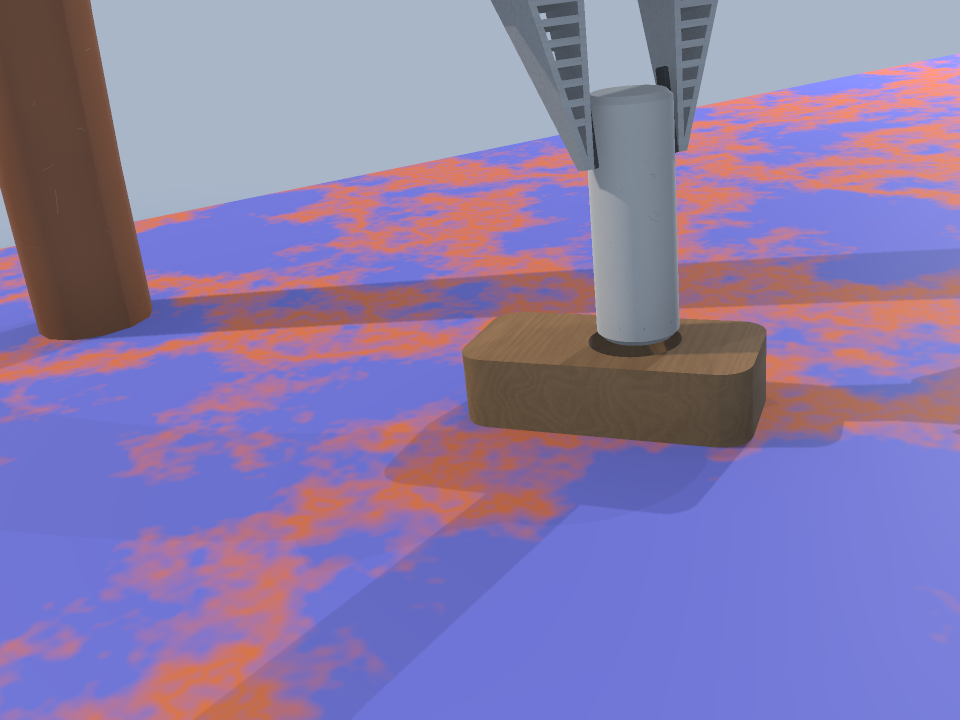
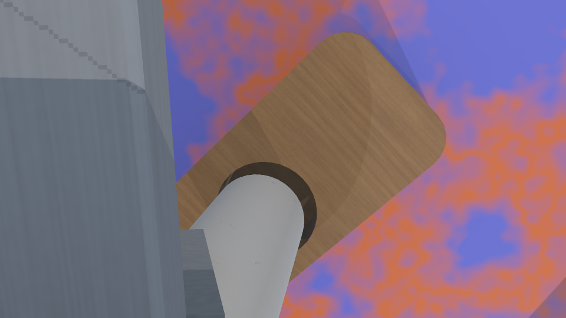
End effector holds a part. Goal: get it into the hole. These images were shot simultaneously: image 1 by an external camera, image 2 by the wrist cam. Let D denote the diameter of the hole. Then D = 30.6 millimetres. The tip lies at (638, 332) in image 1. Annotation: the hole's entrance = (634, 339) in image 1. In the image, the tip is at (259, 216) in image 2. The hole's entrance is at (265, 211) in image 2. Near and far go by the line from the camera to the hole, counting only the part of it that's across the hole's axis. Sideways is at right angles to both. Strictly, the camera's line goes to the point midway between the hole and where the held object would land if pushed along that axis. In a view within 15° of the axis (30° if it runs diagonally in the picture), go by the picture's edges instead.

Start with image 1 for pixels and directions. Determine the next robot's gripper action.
It's lined up and straight, so guide it straight in.
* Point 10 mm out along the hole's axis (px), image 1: (633, 310)
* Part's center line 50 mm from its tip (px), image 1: (631, 181)
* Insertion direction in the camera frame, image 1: [0.10, 0.92, 0.38]
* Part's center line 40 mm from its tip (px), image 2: (225, 279)
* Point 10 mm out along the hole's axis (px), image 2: (259, 223)
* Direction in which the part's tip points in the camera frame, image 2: [0.14, -0.24, 0.96]
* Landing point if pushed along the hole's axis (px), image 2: (261, 213)
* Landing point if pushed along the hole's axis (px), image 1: (638, 340)
